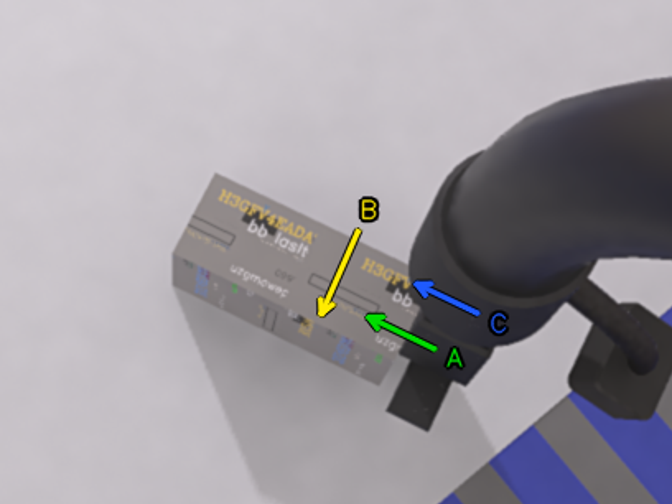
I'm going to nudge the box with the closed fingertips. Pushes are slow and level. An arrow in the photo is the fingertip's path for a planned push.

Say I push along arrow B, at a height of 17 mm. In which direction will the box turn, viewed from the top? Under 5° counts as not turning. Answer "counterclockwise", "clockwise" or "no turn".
clockwise
